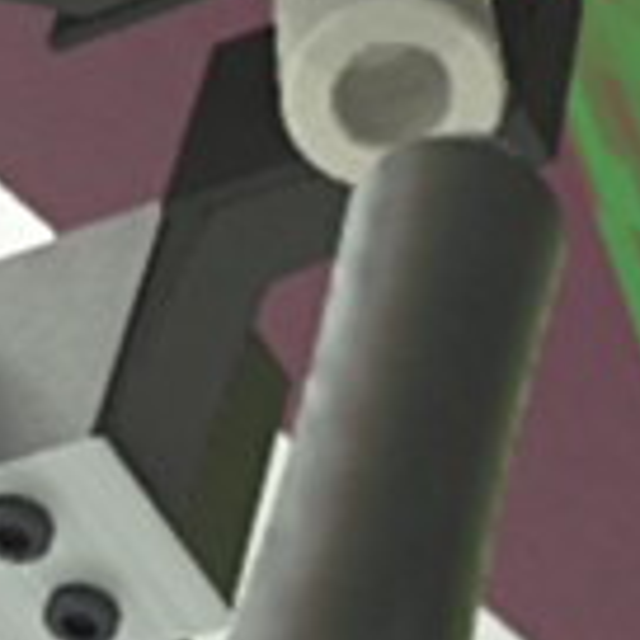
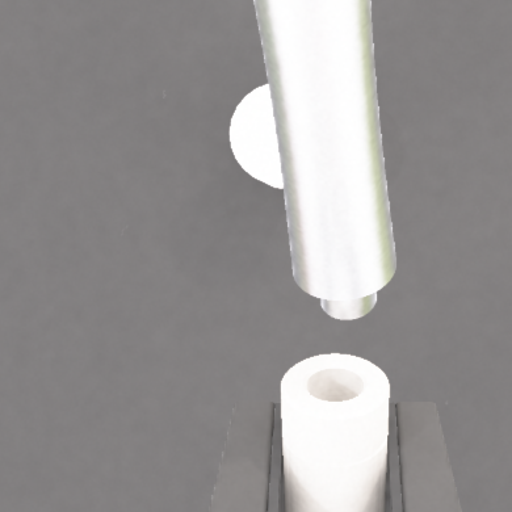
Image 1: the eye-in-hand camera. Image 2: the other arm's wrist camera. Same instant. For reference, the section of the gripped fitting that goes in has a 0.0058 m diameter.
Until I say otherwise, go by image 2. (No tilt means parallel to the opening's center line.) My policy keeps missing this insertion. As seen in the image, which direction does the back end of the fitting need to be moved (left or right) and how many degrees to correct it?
Right, 6 degrees
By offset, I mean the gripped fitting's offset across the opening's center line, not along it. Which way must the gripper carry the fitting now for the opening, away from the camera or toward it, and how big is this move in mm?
Toward the camera, 2.8 mm.
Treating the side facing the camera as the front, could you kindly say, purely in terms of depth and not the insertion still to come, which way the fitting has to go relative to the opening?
Toward the front
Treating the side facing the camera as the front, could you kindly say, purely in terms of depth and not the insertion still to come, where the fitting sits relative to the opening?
Behind it
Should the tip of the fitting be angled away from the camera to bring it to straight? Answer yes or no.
no
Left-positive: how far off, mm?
-1.4 mm
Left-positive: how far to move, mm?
1.4 mm
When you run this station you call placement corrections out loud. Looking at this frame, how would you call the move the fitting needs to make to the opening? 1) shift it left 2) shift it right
1
